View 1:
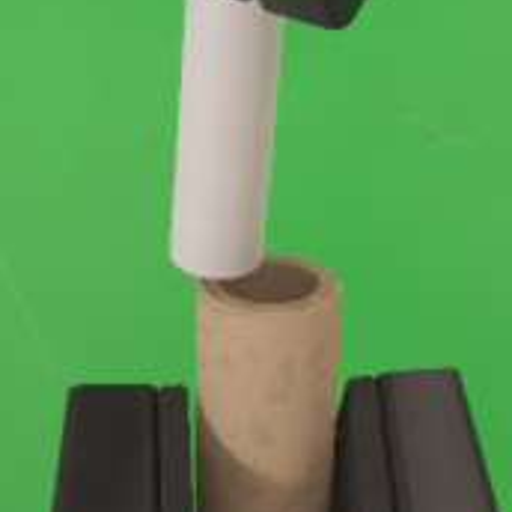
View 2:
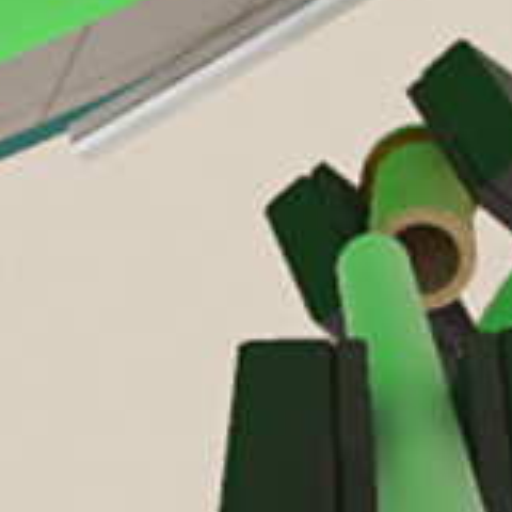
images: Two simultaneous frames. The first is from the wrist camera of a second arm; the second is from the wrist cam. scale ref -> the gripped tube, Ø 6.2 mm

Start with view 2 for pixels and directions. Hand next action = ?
Tilt the gripped tube's back end 6.6° left, pivoting on its tip. Shift the gripped tube 4.2 mm right. Then guide it straight in.
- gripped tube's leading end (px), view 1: (215, 255)
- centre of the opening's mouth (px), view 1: (269, 281)
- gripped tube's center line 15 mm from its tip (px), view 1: (232, 50)
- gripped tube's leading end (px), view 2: (373, 267)
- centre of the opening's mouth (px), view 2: (422, 259)
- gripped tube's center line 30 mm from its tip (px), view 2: (410, 428)
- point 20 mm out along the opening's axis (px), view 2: (422, 347)
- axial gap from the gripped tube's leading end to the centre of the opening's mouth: 0.9 mm
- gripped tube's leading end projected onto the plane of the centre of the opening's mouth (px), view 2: (373, 263)
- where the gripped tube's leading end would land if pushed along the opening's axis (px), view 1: (215, 267)
